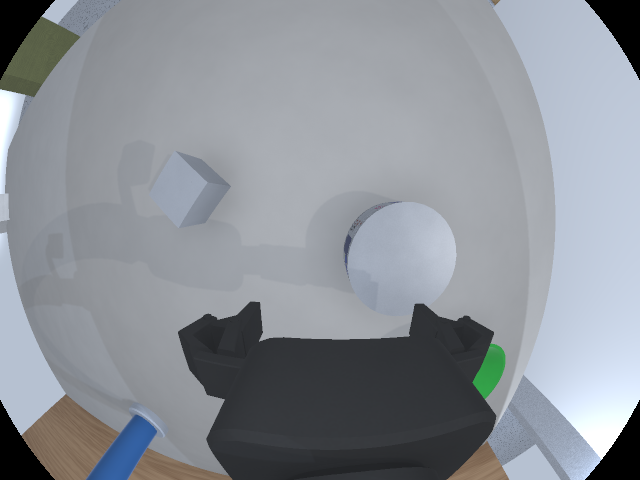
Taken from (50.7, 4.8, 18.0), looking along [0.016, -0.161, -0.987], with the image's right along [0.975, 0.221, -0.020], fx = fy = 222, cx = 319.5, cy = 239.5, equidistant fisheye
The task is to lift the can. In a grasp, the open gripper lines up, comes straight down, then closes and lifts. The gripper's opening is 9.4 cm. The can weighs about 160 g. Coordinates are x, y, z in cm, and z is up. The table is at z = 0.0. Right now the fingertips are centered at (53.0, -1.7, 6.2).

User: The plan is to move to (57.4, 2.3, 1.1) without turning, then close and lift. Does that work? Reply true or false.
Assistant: true

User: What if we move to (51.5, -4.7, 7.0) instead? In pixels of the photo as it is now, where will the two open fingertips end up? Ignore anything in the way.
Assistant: (231, 354) and (376, 361)

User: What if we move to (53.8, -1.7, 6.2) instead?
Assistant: (273, 321) and (421, 320)

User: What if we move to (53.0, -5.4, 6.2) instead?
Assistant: (256, 360) and (391, 363)

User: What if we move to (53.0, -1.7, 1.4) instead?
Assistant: (276, 289) and (391, 291)

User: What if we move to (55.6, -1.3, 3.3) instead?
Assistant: (306, 302) and (428, 300)

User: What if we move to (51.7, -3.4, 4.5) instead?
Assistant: (247, 321) and (378, 326)

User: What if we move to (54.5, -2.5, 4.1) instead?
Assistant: (287, 318) and (415, 317)
